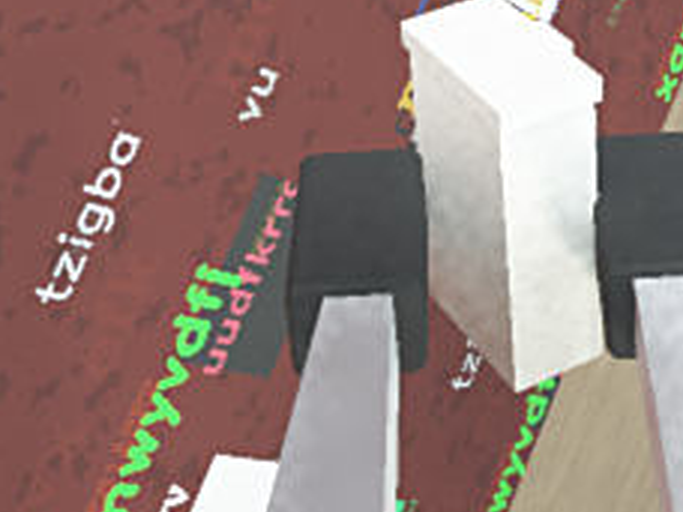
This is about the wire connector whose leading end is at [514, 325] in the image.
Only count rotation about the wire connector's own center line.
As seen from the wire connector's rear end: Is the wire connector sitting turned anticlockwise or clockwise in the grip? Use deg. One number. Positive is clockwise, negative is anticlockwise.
-28
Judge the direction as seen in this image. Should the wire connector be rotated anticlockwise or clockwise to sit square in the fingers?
Clockwise
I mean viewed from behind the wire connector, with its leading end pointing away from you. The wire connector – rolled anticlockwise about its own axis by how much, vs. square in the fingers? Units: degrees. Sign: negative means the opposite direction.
28
